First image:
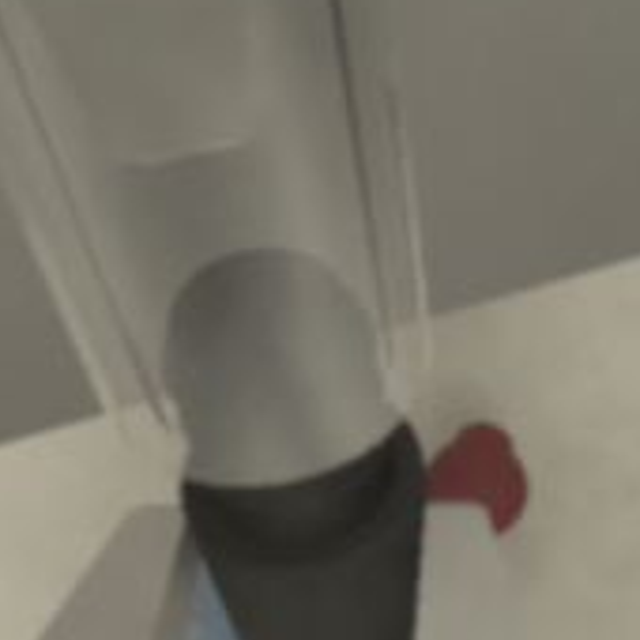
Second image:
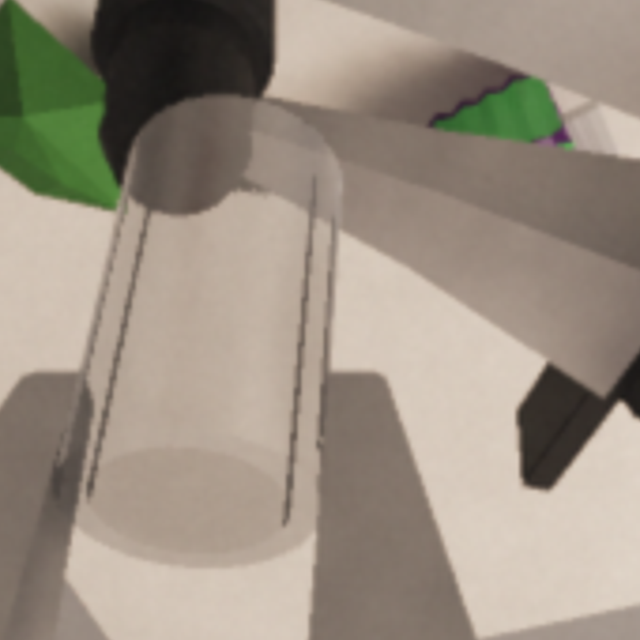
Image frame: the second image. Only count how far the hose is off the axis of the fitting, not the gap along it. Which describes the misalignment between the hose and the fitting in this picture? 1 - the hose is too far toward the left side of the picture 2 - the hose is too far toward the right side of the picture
2
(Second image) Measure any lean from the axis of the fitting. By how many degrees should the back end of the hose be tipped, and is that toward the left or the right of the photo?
4°, toward the right.
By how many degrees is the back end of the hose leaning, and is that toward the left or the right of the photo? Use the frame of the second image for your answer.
4°, toward the left.
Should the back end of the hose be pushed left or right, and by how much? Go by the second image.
Right, 4°
